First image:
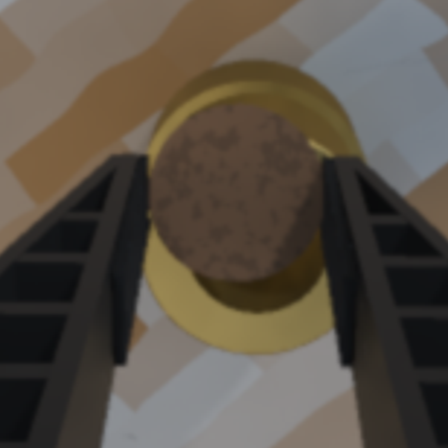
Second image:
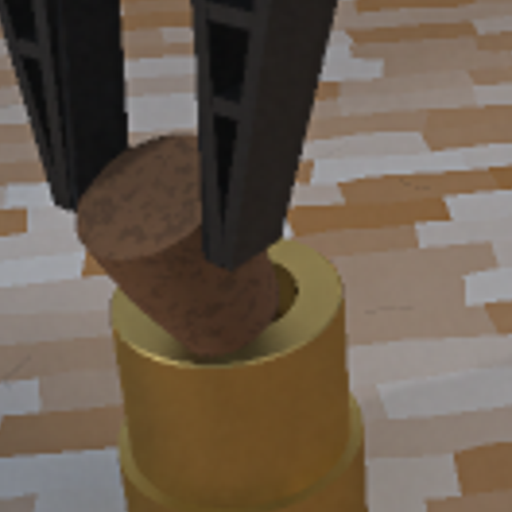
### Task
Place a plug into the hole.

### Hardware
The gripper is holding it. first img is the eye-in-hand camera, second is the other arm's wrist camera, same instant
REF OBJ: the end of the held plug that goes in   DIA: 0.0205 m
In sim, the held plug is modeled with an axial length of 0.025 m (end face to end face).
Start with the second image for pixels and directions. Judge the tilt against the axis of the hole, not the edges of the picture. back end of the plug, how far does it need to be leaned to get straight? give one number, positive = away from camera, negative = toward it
+13°

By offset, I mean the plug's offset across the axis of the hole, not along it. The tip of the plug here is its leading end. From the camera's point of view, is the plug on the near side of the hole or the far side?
The near side.

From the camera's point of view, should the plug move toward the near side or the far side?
Toward the far side.

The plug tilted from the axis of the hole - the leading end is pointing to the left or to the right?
right

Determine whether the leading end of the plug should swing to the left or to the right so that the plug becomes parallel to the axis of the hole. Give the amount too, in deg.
20° left
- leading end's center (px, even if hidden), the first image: [218, 209]
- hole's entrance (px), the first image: [257, 245]
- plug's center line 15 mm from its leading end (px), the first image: [229, 199]
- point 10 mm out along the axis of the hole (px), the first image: [258, 269]
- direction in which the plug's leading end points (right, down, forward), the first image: [-0.12, 0.17, 0.98]
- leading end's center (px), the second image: [227, 309]
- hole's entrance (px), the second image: [226, 294]
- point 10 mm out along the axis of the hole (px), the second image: [221, 237]
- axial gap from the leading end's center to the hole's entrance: 3.3 mm
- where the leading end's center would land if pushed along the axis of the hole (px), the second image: [229, 327]
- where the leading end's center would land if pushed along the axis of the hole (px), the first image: [219, 202]

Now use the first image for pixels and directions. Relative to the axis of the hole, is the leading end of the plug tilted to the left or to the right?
left

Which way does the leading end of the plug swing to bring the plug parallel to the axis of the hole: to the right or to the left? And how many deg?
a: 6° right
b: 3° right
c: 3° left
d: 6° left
a
